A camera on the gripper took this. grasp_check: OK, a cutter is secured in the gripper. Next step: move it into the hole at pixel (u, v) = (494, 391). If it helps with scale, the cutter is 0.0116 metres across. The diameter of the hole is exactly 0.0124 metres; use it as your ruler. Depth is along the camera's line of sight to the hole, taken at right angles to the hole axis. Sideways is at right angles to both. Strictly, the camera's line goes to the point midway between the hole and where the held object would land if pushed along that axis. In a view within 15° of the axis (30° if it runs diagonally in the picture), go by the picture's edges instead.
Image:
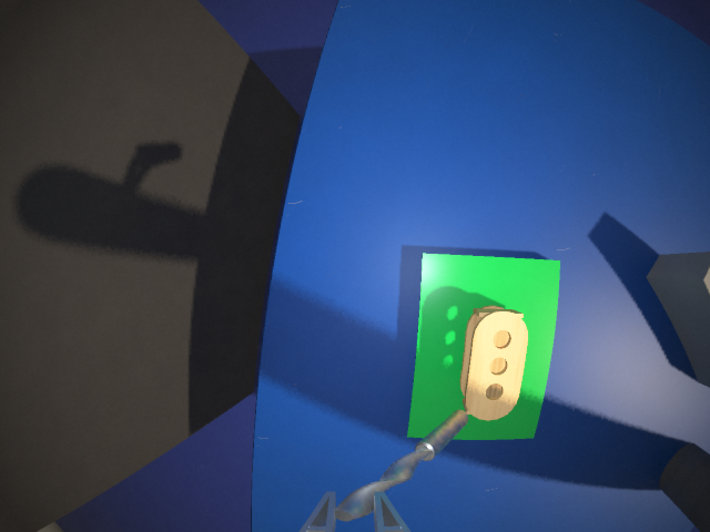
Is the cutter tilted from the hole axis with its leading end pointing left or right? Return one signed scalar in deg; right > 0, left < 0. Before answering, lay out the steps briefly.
Leading end at (460, 417)
50 mm back along its center line: (421, 454)
If it were straight, that would be at (471, 462)
The difference has a component of 44.5 px left
At about 2.05 px/mm, that's 44.5 / 2.05 = 21.7 mm
Its rear end leans asin(21.7 / 50) = 26° that way, so its leading end points right
Final answer: 26
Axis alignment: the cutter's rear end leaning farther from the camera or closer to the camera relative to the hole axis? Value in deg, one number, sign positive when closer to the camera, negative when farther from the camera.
15
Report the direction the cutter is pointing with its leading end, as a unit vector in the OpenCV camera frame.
[0.65, 0.02, 0.76]
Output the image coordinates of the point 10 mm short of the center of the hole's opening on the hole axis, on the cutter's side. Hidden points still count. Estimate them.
(498, 397)
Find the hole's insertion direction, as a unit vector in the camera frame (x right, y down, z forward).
[0.20, 0.01, 0.98]
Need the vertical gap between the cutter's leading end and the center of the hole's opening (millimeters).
14.2
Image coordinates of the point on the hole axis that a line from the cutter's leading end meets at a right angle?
(499, 400)
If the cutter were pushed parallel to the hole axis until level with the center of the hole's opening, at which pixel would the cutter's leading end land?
(458, 407)
